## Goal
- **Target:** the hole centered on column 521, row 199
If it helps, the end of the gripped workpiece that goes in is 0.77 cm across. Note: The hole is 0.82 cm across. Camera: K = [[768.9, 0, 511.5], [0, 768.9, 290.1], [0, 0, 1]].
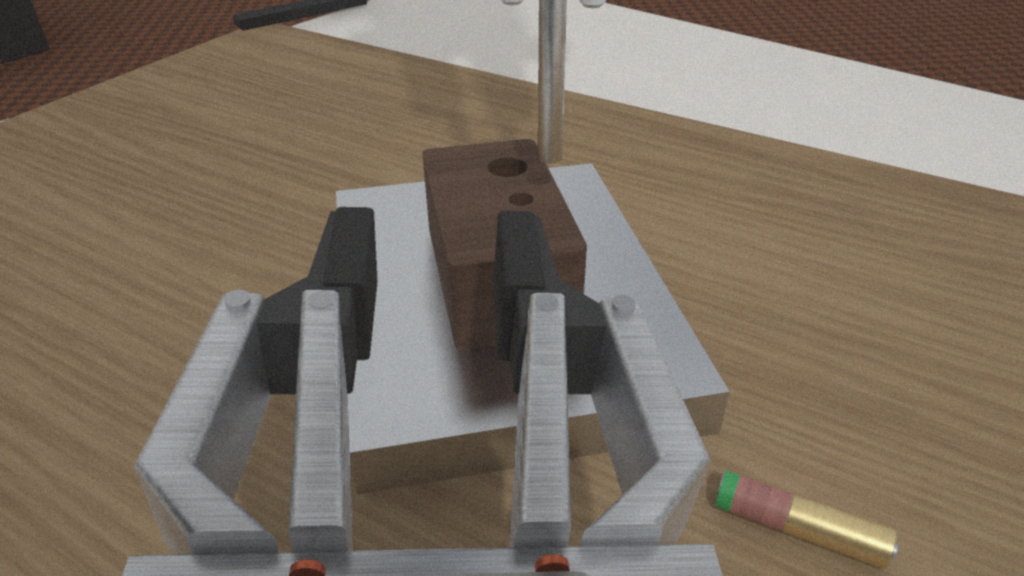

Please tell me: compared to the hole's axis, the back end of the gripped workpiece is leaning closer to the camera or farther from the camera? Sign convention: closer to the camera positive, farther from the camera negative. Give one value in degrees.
-2.3
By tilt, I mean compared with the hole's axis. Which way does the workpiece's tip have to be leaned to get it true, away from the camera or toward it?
Away
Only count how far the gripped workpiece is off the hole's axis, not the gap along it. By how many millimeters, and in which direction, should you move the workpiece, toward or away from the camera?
2 mm away from the camera
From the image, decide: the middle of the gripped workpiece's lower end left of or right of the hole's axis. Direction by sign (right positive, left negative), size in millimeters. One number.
9
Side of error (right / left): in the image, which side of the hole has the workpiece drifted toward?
Right
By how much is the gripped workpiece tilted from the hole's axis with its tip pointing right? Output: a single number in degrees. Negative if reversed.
0.2
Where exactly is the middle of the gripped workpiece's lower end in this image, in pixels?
(549, 158)
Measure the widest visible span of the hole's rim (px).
25
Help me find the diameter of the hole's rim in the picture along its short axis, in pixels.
13
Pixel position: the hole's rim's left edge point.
(508, 199)
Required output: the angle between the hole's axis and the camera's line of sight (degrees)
59.2
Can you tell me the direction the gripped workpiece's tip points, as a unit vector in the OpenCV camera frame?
[0.01, 0.82, 0.58]
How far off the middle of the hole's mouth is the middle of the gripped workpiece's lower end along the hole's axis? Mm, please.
16 mm
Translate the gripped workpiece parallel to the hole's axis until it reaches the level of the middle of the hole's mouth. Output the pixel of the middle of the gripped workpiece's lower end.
(548, 203)
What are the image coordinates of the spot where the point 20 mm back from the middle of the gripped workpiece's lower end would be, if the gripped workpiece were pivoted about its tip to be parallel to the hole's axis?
(551, 96)
